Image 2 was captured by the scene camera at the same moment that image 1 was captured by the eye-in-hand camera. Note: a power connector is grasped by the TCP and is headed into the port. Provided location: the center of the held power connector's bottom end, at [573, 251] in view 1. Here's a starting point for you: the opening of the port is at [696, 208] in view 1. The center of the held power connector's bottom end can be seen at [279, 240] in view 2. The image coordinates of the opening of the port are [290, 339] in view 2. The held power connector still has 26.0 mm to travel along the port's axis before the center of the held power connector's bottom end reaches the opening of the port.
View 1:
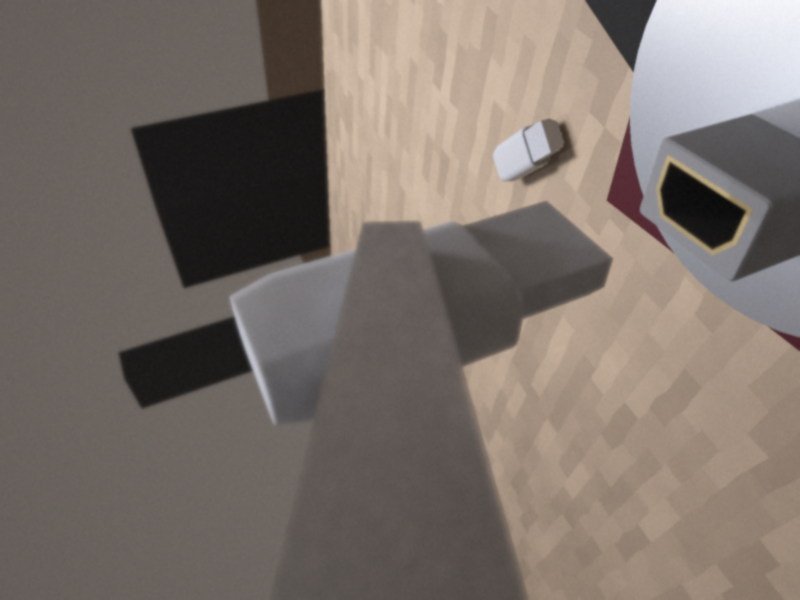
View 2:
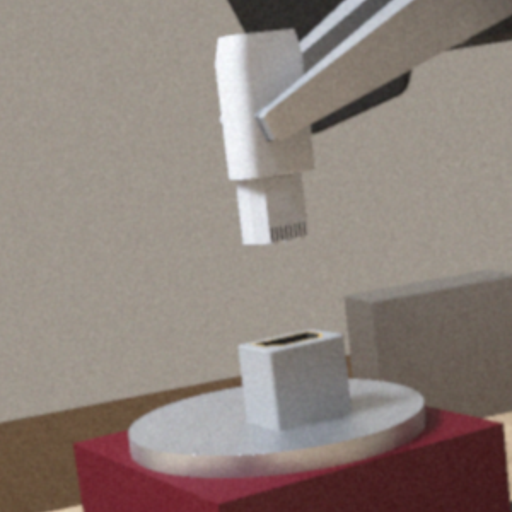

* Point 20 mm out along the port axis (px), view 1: [603, 239]
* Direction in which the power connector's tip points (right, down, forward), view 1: [0.90, -0.30, 0.31]
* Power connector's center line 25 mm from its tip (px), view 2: [268, 142]
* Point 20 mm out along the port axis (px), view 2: [281, 263]
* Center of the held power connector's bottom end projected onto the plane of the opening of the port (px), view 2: [291, 339]
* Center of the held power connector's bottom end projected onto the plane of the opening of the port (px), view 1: [697, 209]

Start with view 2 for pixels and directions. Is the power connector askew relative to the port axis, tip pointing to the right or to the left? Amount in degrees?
0°

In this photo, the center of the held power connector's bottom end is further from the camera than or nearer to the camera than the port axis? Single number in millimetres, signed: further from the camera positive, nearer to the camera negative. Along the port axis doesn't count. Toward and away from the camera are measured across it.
0
